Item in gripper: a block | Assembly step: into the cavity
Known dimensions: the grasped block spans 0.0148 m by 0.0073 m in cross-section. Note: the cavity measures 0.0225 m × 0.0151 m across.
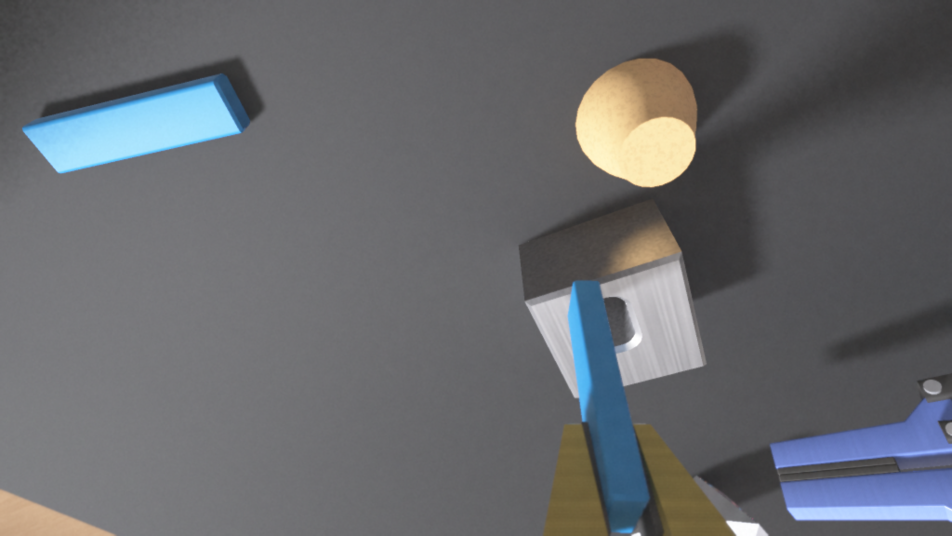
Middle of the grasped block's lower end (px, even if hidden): (582, 298)
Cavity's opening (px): (607, 328)
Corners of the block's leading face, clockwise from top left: (575, 280), (596, 281), (589, 315), (569, 314)
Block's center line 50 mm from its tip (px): (613, 466)
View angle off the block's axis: 44°
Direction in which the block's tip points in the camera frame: [0.04, -0.64, 0.77]
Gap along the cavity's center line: 4.2 mm
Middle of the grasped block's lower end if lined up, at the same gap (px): (610, 338)
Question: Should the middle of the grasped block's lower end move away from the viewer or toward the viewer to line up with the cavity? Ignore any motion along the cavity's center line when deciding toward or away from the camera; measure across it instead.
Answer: Away
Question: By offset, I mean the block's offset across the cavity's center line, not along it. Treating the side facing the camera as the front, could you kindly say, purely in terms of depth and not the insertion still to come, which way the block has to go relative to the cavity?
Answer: Toward the back
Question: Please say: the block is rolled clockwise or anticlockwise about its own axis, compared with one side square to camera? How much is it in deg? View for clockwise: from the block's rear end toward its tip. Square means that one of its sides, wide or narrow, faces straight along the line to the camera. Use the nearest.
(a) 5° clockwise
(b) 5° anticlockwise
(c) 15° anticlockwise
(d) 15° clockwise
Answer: d
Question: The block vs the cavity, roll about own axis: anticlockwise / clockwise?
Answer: Clockwise
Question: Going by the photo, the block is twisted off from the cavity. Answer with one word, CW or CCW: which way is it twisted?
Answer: CW
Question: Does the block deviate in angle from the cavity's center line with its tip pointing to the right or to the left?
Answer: Right
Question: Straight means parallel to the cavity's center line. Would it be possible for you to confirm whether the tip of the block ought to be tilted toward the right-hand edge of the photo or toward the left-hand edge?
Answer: It ought to be tilted toward the left-hand edge.
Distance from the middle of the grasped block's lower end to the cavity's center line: 19.5 mm
